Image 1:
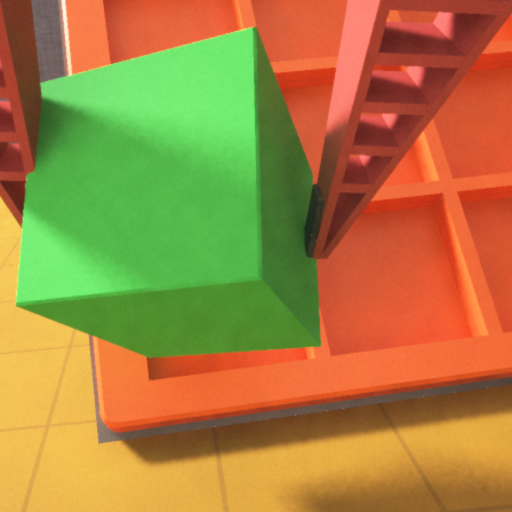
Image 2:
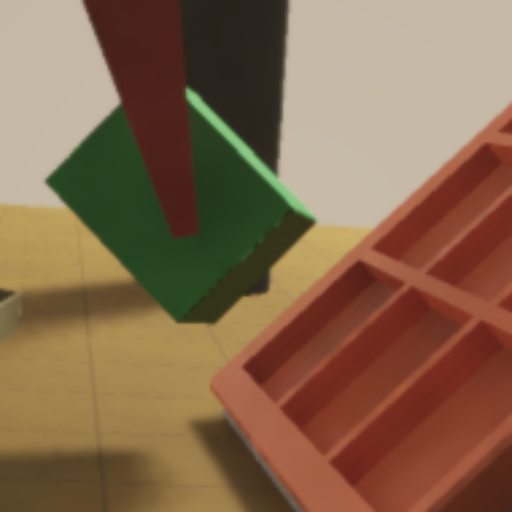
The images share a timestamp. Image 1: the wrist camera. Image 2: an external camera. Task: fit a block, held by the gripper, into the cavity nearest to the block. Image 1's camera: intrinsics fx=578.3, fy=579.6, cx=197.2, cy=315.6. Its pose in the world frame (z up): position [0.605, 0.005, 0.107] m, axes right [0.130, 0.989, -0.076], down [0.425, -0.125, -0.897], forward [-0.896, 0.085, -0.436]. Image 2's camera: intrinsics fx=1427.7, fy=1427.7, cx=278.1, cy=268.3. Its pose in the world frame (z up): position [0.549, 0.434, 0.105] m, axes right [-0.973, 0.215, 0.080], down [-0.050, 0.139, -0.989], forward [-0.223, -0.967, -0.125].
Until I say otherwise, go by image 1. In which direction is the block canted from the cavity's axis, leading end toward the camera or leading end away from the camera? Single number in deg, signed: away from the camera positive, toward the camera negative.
10
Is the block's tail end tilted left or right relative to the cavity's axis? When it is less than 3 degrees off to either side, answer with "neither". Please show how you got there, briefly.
Leading end at (230, 267)
50 mm back along its center line: (148, 185)
If it were straight, that would be at (255, 158)
The difference has a component of 99.0 px left
At about 5.39 px/mm, that's 99.0 / 5.39 = 18.4 mm
Its tail end leans asin(18.4 / 50) = 22° that way, so its leading end points right
Final answer: left
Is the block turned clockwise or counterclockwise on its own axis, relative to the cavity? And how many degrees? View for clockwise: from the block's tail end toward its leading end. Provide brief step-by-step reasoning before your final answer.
Across its leading end, its midline runs from (153, 276) to (315, 257)
Matched to the cavity, that would run from (154, 289) to (313, 244)
So it's rolled about 9° clockwise
Final answer: clockwise, 9 degrees
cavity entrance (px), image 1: (219, 291)
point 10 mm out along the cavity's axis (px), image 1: (222, 278)
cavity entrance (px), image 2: (319, 327)
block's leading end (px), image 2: (251, 270)
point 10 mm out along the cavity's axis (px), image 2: (298, 302)
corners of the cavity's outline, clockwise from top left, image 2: (241, 366), (358, 258), (406, 282), (275, 403)
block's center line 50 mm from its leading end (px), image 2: (137, 150)
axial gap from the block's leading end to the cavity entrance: 26.8 mm
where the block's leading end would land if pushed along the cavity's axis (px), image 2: (310, 335)
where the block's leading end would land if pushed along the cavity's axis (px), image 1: (222, 302)
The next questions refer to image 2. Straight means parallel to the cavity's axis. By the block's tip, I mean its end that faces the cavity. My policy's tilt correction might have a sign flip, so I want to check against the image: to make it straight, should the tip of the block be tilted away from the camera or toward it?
The tip should be tilted away from the camera.
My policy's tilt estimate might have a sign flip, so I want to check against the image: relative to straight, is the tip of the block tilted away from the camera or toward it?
The tip is tilted toward the camera.
